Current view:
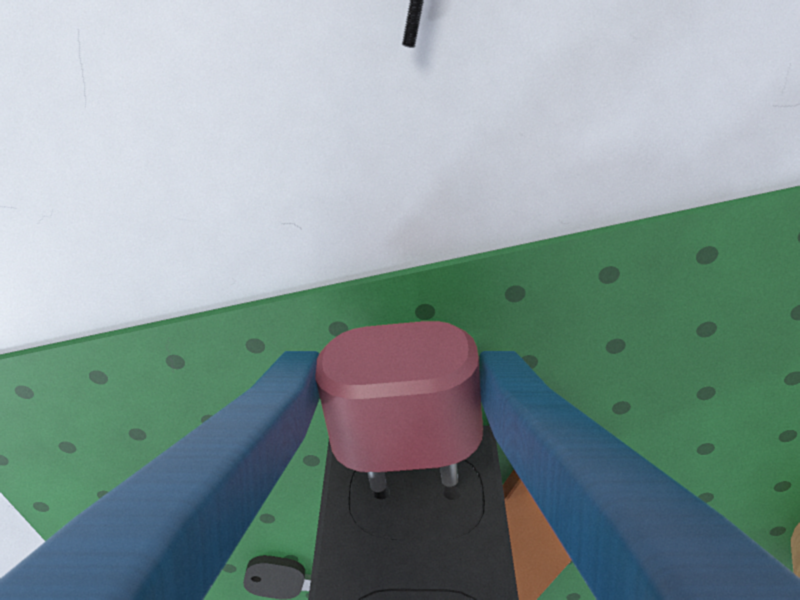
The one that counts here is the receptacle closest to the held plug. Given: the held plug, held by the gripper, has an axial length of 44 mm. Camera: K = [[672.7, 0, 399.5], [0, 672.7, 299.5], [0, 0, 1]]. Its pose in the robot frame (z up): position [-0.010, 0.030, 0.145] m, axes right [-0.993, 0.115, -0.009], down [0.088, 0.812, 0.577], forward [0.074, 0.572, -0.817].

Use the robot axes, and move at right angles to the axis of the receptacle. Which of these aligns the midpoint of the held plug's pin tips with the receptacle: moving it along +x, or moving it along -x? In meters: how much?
-x, 0.0006 m
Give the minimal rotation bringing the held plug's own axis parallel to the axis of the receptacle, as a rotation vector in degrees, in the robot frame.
[-3, 0, -6]
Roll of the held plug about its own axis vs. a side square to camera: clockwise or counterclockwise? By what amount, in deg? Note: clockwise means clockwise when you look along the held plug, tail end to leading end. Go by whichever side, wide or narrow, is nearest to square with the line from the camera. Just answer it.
Clockwise, 5 degrees
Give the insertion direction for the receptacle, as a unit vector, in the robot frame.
[0.11, 0.99, 0.00]
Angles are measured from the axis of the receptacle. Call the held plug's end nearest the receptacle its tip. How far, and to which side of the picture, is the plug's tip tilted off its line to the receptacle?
6° to the right
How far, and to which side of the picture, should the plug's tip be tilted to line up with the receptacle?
6° to the left
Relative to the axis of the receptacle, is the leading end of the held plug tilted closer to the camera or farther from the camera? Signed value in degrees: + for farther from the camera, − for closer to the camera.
-2
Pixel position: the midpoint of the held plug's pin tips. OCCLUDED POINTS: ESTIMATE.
(414, 484)
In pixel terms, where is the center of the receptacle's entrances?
(416, 492)
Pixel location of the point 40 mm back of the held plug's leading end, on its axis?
(397, 365)
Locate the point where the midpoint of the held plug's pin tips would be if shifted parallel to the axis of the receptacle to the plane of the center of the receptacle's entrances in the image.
(414, 492)
